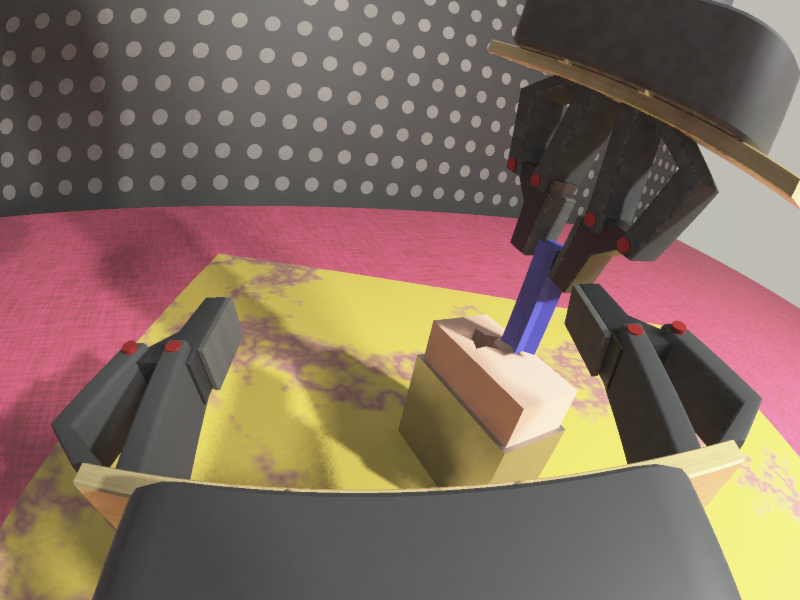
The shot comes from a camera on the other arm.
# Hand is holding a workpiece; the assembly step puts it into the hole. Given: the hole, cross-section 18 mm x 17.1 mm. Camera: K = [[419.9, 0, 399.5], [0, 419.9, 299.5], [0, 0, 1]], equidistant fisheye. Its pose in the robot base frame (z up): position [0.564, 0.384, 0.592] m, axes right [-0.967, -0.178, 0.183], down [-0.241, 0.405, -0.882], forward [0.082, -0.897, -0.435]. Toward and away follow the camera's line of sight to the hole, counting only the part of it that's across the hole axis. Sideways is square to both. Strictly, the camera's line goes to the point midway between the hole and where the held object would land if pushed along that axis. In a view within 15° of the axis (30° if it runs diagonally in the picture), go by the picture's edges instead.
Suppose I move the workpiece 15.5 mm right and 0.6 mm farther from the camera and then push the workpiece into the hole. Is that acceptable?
Not yet. That move goes the wrong way. Tilt the workpiece's rear end 3 degrees left, pivoting on its bottom. Shift the workpiece 15.5 mm left and 0.6 mm farther from the camera. Then push it straight in.
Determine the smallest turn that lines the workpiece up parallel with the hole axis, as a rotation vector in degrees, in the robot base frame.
[1, 2, 0]
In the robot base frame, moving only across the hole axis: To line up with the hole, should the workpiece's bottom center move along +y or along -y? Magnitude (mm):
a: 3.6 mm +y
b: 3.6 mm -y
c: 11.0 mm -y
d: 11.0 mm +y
b
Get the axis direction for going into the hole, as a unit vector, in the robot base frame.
[0.00, 0.00, -1.00]
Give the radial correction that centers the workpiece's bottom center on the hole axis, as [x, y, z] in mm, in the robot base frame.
[15.1, -3.6, 0.0]
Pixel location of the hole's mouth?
(482, 339)
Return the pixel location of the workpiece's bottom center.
(518, 345)
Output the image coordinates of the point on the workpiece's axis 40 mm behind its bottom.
(553, 259)
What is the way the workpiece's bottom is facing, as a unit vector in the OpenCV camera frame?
[-0.22, 0.86, 0.46]
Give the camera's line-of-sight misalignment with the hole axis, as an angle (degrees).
62 degrees
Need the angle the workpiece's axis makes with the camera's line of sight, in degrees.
62 degrees
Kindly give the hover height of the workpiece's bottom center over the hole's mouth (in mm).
3.5 mm
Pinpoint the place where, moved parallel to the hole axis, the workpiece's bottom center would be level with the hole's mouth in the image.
(516, 352)
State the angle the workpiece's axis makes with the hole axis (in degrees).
3 degrees
